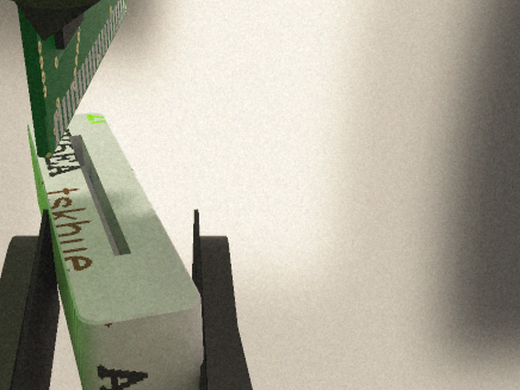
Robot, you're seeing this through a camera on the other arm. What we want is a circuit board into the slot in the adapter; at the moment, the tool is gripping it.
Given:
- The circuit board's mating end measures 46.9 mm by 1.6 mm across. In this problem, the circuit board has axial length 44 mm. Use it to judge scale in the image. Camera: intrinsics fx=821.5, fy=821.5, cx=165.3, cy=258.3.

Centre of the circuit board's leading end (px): [89, 73]
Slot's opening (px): [95, 185]
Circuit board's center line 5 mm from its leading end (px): [86, 36]
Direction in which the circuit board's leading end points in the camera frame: [0.03, 0.82, 0.58]
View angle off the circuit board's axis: 68°
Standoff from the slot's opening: 0.0206 m
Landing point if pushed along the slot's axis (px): [104, 214]
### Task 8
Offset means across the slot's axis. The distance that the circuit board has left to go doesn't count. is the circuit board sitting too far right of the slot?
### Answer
yes
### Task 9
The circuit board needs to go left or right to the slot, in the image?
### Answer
Left
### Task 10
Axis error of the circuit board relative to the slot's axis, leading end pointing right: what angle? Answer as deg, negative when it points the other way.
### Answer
-1
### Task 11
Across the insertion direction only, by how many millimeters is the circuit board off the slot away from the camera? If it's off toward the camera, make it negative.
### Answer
-11.0 mm
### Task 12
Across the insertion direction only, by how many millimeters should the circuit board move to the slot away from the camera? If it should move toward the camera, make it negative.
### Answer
+11.0 mm
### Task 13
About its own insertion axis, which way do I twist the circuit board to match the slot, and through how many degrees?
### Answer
Counterclockwise, through 21 degrees.
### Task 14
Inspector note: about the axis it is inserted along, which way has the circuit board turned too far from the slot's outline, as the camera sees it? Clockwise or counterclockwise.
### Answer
clockwise
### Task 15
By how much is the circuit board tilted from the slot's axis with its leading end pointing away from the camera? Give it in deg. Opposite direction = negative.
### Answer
+7
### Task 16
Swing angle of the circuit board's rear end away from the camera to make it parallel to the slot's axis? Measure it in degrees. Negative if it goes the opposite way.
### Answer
+7
